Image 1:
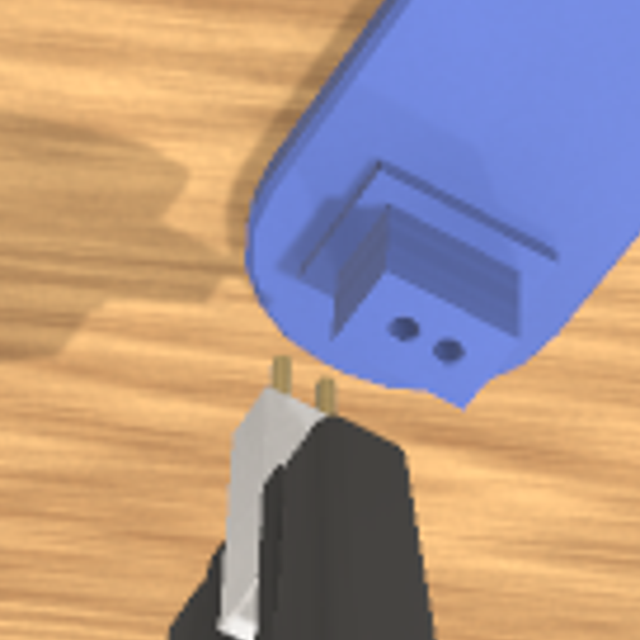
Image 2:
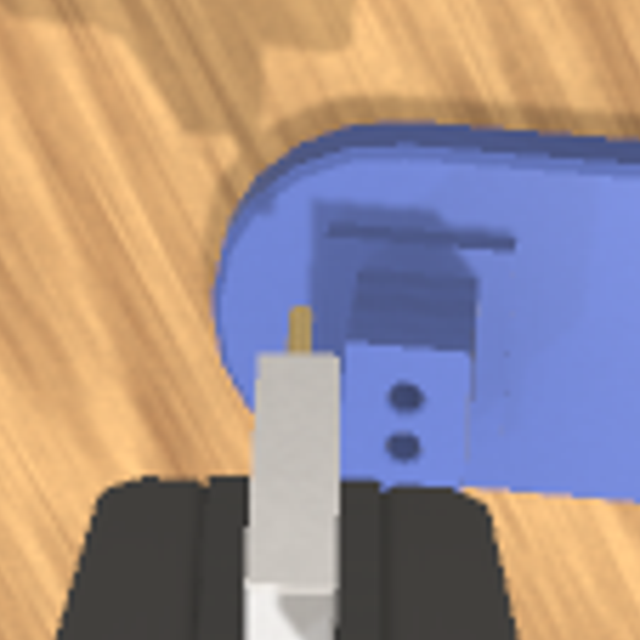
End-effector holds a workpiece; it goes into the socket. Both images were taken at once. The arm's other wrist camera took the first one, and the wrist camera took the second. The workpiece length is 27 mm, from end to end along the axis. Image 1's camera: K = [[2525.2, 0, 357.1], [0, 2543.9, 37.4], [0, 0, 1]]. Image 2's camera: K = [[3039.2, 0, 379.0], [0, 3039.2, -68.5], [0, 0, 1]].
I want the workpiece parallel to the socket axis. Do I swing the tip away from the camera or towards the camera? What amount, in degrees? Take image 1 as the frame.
Towards, 4.9°
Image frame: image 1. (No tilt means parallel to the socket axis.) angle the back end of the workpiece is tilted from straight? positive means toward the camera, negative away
+4.9°
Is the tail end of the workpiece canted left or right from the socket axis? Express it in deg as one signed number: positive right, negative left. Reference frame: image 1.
2.4
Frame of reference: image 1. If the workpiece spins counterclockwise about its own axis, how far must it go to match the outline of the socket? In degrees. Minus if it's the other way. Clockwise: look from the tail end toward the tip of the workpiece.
0.0
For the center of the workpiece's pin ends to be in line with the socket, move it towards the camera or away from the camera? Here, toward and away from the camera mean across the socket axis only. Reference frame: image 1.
Towards
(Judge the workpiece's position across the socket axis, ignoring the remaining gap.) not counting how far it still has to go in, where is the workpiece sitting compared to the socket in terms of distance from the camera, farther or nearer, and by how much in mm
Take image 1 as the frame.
farther, 2.6 mm
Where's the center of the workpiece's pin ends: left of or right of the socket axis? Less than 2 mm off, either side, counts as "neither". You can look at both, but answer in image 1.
Left
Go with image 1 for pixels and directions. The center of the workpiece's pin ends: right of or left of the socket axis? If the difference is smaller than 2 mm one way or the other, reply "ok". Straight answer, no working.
Left
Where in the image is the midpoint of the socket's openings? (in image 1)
(425, 341)
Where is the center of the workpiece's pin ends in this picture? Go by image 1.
(304, 374)
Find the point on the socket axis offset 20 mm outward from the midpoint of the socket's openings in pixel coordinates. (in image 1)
(418, 547)
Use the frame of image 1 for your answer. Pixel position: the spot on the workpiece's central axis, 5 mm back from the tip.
(303, 417)
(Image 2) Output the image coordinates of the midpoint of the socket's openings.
(404, 424)
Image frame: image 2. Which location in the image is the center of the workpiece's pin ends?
(299, 340)
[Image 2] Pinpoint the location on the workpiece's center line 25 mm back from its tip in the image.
(289, 630)
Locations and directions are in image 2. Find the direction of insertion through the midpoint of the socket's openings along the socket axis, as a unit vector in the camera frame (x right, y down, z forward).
[0.09, -0.45, 0.89]
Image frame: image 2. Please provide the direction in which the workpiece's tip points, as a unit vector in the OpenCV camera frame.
[0.00, -0.45, 0.89]
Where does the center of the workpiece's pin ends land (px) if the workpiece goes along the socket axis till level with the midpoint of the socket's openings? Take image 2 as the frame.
(301, 329)
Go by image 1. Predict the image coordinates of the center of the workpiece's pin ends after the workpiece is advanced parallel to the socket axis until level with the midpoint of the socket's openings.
(305, 364)
